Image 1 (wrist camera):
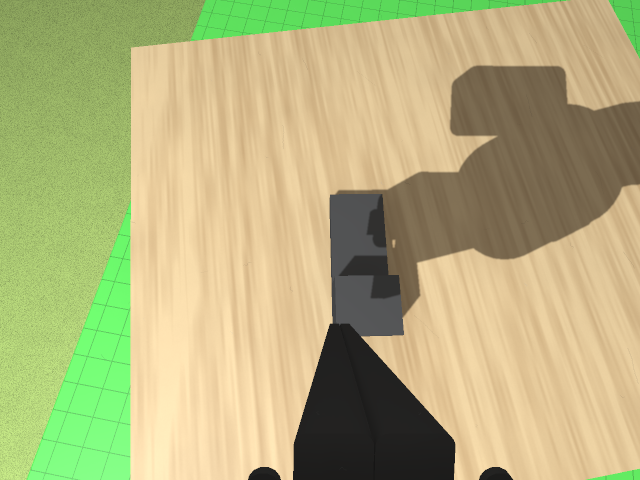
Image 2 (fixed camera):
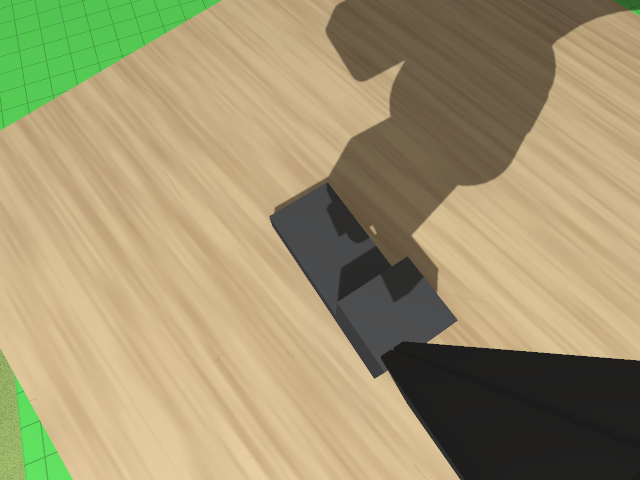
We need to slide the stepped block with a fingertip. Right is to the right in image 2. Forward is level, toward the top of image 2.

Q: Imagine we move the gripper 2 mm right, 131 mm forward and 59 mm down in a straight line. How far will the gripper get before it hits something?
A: All the way
